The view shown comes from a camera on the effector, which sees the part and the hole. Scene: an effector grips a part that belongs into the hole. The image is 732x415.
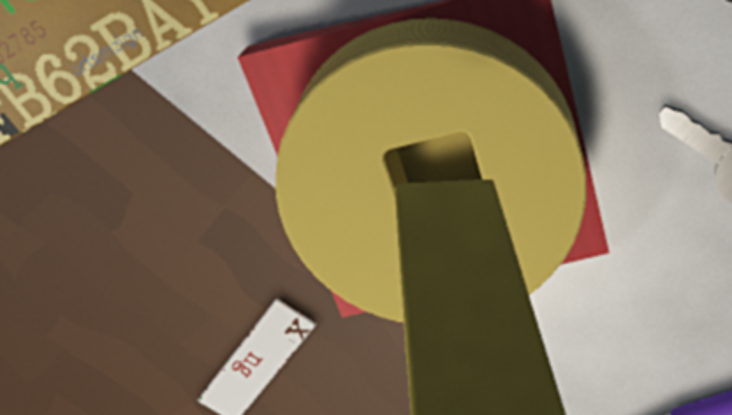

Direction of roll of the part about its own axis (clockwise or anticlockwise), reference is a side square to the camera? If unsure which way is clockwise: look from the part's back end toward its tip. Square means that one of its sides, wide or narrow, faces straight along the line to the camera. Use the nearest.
Clockwise
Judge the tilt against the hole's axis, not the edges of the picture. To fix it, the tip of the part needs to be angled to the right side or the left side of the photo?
It needs to be angled to the right side.
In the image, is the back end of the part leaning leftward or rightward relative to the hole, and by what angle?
Rightward, 5.9°
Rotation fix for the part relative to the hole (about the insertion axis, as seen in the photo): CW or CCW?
CCW
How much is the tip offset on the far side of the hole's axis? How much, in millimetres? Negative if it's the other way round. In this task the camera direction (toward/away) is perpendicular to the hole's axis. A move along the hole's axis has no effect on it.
-14.3
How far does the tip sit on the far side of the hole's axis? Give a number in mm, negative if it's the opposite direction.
-14.3
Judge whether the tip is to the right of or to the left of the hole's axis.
Right
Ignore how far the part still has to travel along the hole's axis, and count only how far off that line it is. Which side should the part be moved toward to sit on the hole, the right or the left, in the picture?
left
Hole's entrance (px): (437, 181)
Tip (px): (446, 226)
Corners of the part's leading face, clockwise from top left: (394, 184), (494, 178), (495, 265), (399, 272)
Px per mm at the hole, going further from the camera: 3.2
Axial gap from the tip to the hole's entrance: 57.1 mm
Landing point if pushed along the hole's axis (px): (450, 135)
